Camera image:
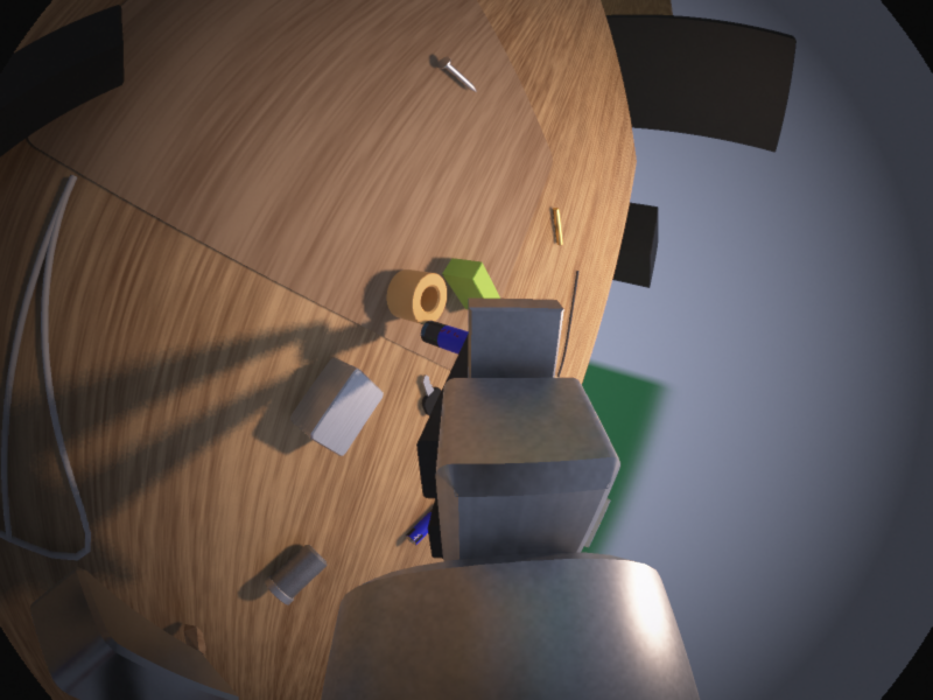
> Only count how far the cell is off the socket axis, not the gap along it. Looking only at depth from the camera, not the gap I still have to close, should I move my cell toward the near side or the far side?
Toward the near side.

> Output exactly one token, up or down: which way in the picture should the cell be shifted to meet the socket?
up

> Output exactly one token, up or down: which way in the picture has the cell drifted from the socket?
down
